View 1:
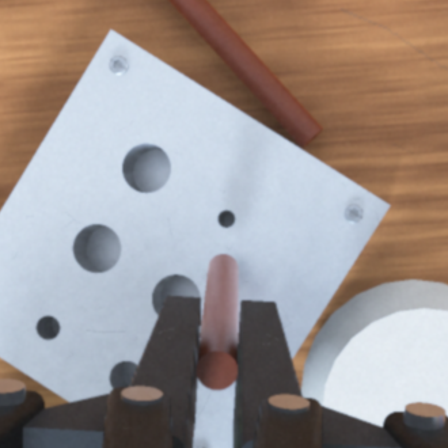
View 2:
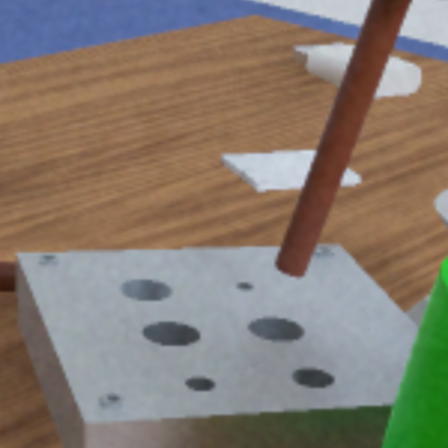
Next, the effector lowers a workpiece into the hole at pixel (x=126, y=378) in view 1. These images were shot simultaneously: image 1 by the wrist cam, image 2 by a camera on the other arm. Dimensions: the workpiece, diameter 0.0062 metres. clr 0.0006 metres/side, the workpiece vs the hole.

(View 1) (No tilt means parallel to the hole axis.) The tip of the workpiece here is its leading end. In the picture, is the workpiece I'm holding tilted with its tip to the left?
Yes
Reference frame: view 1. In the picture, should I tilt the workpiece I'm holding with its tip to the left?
No
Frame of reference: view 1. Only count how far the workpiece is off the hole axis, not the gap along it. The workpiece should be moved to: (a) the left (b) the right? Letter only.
a
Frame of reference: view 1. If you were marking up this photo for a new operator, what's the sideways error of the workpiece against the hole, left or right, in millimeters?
Right, 21 mm
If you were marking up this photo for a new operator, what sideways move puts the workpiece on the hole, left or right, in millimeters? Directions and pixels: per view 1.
Left, 21 mm
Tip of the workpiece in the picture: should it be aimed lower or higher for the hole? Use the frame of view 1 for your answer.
lower
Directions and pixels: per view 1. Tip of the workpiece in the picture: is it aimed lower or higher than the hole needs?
higher
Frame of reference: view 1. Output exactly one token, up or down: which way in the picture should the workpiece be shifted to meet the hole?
down
